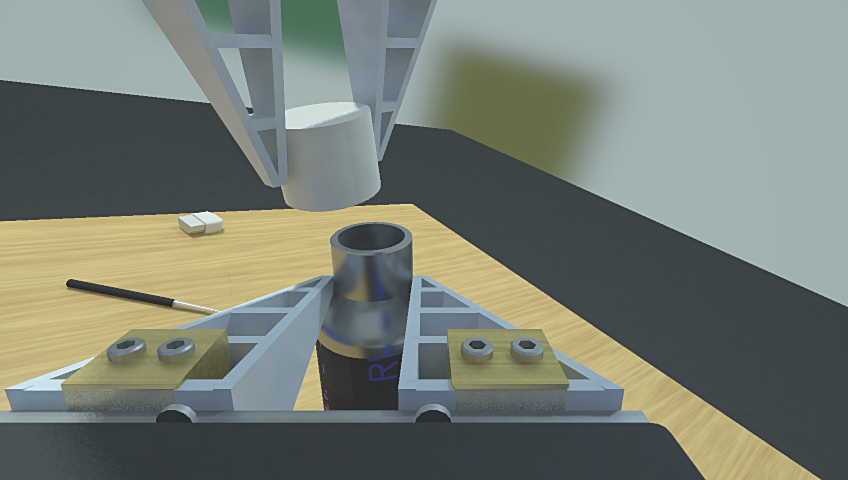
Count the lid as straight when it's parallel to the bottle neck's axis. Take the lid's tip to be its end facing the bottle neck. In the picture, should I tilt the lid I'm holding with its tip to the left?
Yes

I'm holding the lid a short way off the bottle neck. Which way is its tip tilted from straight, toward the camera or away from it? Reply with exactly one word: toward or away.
away

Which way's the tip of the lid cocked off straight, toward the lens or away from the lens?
Away

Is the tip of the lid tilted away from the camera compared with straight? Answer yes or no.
yes

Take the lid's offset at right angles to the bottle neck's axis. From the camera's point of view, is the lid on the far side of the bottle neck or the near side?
The far side

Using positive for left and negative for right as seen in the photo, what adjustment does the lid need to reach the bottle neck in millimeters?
-10.0 mm

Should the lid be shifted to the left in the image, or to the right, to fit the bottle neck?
It should be shifted to the right.

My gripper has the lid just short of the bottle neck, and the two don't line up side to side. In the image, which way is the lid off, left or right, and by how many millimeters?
Left, 10.0 mm
